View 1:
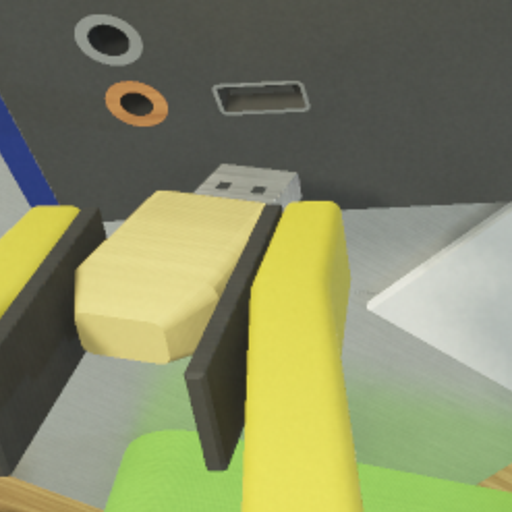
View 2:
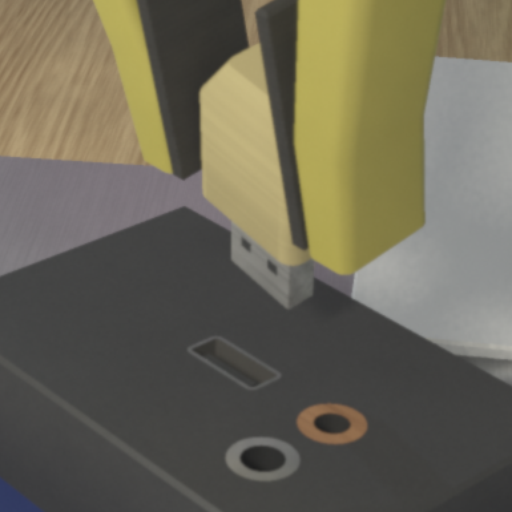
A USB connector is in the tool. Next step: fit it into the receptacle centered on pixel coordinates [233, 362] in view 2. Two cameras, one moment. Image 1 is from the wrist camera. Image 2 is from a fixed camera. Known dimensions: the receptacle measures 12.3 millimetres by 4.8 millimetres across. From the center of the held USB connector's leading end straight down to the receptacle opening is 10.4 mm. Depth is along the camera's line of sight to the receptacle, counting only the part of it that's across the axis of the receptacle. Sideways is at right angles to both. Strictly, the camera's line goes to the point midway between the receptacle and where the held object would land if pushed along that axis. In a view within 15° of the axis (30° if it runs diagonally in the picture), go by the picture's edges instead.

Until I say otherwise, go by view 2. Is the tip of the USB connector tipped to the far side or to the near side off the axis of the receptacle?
far side
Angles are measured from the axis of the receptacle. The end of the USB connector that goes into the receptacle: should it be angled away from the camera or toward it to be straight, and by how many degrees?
Toward the camera, 17.5°
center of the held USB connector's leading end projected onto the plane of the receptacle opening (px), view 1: [277, 131]
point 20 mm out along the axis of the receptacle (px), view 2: [238, 231]
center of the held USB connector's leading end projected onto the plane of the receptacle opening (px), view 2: [268, 343]
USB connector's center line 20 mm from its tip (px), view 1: [190, 261]
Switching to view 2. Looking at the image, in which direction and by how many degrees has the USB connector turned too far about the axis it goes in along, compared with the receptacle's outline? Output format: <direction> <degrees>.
clockwise 2.5
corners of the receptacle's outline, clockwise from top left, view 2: [190, 349], [216, 338], [278, 375], [251, 388]
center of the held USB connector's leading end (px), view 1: [262, 180]
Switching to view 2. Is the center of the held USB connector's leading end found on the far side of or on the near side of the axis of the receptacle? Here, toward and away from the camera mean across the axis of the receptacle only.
far side
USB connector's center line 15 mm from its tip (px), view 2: [273, 197]
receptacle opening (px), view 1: [261, 97]
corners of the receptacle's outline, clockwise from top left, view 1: [215, 87], [299, 83], [306, 108], [224, 112]
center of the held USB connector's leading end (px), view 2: [271, 277]
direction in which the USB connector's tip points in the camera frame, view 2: [0.02, 0.67, 0.74]
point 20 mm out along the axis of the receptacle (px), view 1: [229, 194]
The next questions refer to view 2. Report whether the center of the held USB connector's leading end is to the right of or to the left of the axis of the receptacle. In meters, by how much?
0.0046 m right
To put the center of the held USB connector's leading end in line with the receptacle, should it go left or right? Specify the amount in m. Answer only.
0.0046 m left
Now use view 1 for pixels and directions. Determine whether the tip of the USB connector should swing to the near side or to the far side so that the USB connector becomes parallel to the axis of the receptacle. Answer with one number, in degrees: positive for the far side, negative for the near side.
-6.8
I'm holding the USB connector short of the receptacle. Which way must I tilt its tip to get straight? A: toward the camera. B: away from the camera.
A
